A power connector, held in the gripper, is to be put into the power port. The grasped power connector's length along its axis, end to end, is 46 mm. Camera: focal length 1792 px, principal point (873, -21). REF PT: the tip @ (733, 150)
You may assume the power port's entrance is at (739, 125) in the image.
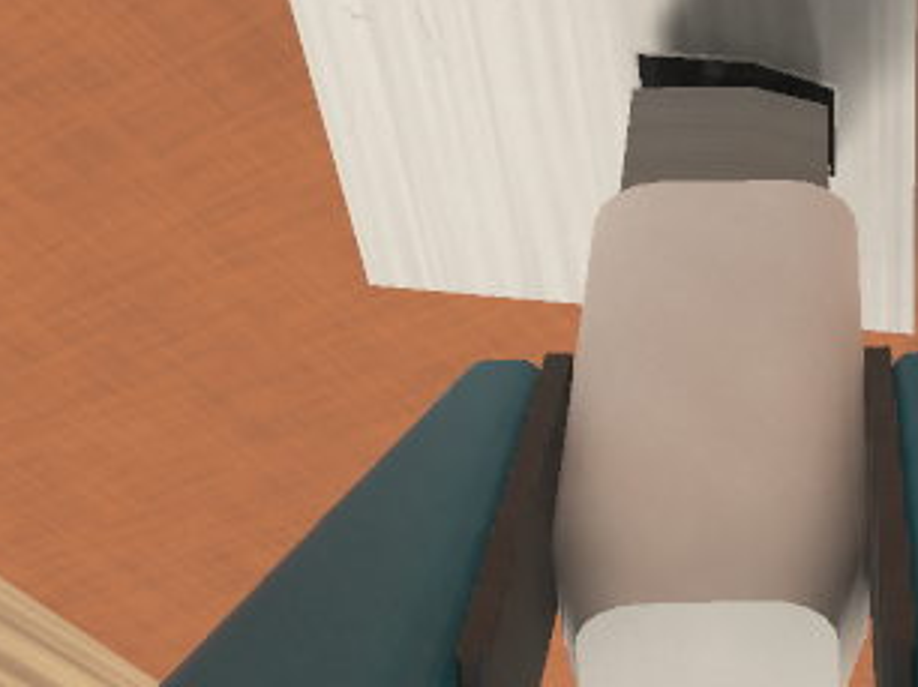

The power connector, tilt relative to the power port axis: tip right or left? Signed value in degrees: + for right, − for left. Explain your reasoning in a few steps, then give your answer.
Tip at (733, 150)
30 mm back along its center line: (719, 457)
If it were straight, that would be at (649, 475)
The difference has a component of 62.4 px right
At about 15.49 px/mm, that's 62.4 / 15.49 = 4.0 mm
Its rear end leans asin(4.0 / 30) = 8° that way, so its tip points left
Answer: -8
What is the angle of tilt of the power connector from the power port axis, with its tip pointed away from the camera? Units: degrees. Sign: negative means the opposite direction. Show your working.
If it were straight, the power connector would be seen about 46° from end-on
It's seen about 41° from end-on
Its rear end leans 46 - 41 = 5° towards the camera, so its tip points away from the camera
Answer: 5
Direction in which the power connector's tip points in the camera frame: [-0.03, -0.58, 0.82]
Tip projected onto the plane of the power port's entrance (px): (739, 125)
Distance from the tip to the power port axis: 0.0 mm
